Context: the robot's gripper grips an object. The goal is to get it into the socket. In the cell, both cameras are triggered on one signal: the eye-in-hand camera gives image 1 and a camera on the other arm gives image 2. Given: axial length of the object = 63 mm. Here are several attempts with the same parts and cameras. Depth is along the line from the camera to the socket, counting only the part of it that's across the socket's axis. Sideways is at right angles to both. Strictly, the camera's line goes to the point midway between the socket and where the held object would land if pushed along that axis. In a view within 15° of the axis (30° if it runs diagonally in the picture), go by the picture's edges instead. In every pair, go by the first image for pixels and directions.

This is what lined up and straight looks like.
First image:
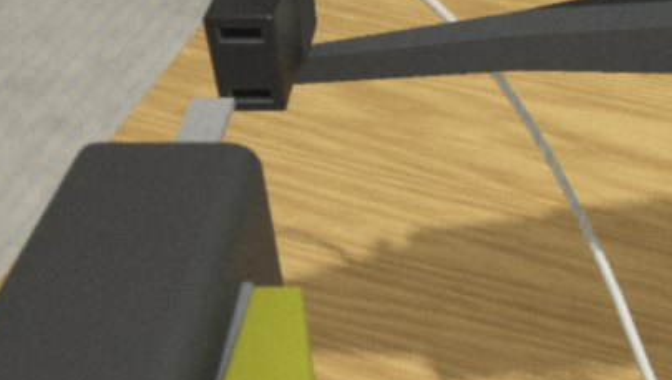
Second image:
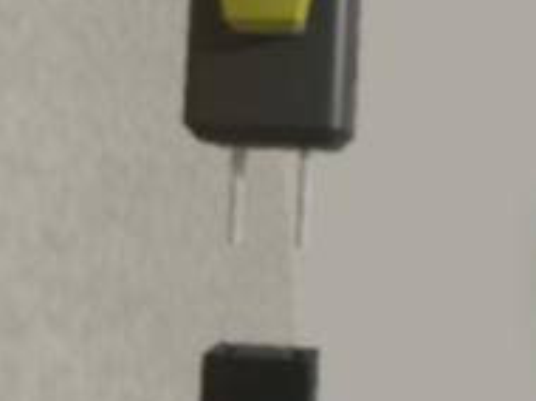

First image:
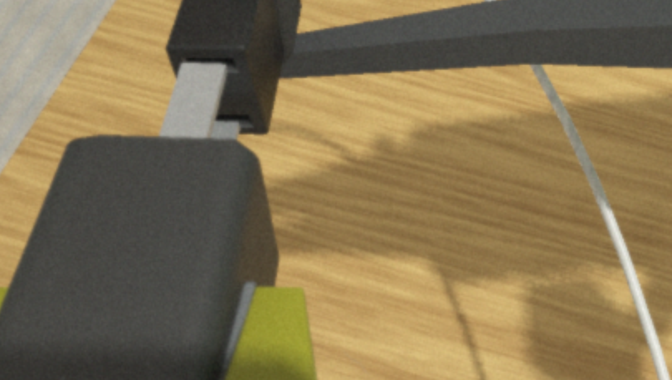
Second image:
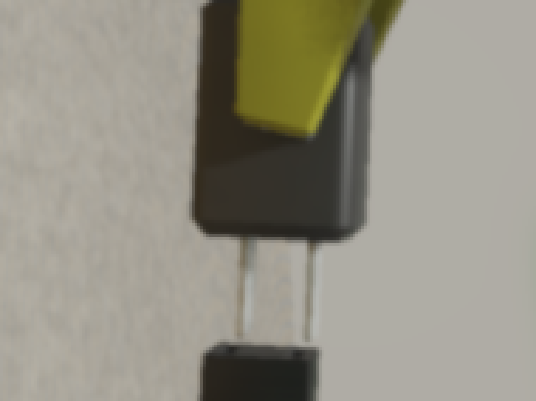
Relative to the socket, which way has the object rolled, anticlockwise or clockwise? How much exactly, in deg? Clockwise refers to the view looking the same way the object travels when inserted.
3° clockwise

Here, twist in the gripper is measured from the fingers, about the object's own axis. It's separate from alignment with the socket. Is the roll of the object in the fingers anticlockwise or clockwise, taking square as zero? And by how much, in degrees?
3° clockwise

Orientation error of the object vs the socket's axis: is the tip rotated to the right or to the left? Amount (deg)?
0°

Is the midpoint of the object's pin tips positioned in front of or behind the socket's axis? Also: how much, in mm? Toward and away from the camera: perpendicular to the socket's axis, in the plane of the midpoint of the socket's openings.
2 mm in front

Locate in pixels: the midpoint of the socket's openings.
(219, 94)

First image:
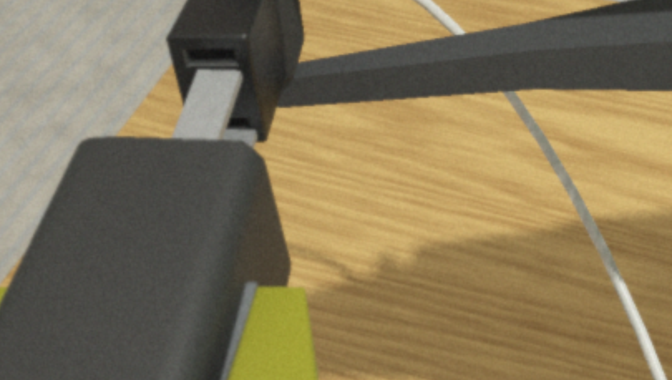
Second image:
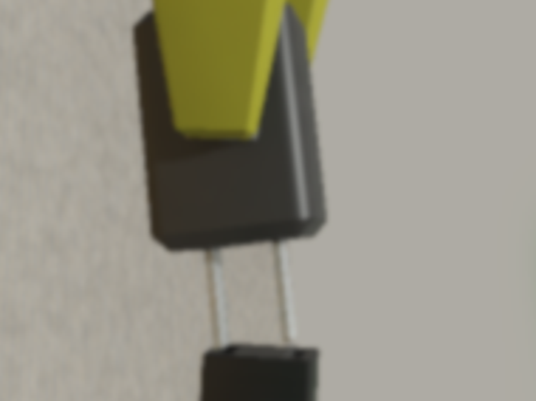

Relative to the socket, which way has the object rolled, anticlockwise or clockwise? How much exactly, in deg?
1° clockwise

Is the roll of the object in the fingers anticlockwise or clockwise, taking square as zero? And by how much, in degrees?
0°

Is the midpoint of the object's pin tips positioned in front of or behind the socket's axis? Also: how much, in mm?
0 mm

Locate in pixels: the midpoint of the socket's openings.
(218, 92)
